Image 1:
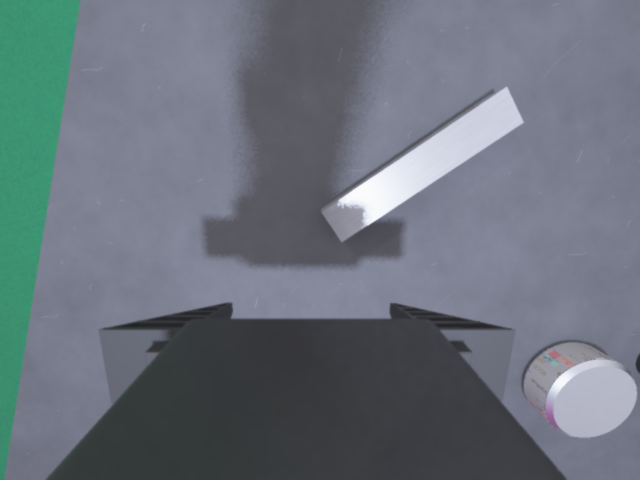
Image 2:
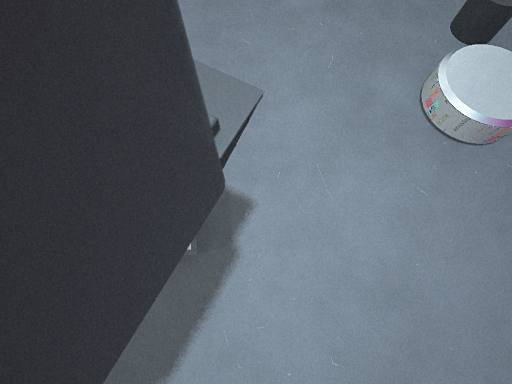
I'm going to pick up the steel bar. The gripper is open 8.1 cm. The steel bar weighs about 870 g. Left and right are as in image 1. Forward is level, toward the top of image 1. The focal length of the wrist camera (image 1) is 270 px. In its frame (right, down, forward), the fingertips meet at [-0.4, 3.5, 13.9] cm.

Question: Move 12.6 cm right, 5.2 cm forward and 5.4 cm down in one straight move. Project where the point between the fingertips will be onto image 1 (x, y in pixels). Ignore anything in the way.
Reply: [497, 199]

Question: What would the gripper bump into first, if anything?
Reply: Nothing
